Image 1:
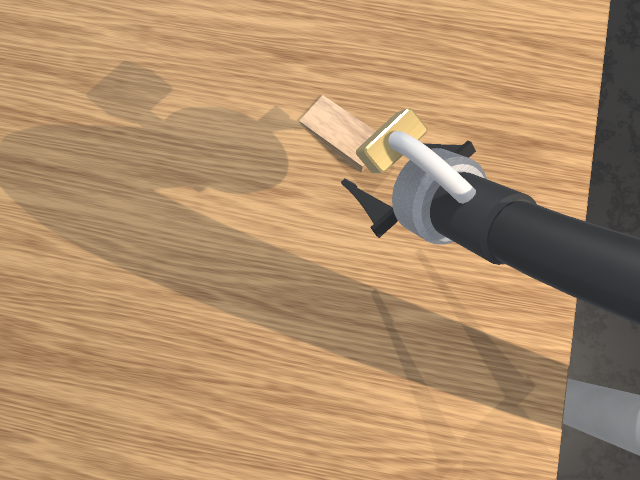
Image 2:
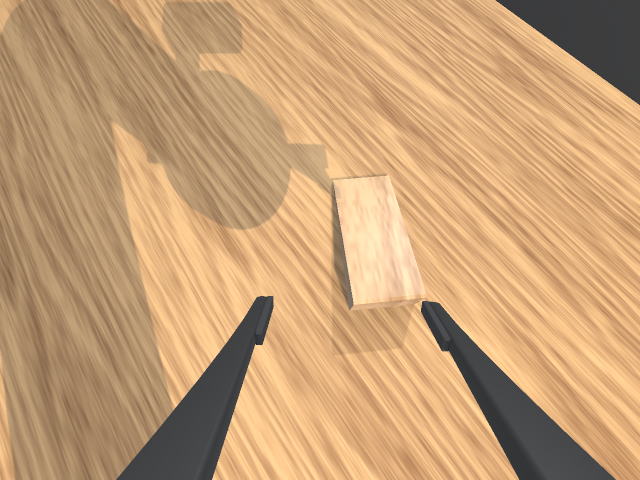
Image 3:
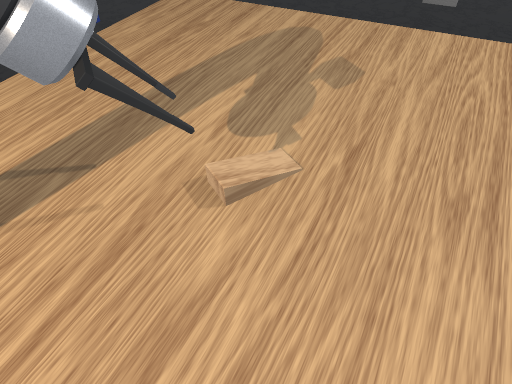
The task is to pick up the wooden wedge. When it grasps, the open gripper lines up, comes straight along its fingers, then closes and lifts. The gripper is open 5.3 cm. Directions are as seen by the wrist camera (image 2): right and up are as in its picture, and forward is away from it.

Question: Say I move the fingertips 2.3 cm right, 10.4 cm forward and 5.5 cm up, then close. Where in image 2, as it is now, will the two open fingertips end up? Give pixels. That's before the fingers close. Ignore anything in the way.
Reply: (328, 193) and (405, 195)

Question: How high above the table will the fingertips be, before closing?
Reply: 0.4 cm

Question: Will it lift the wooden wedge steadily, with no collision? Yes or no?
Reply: Yes
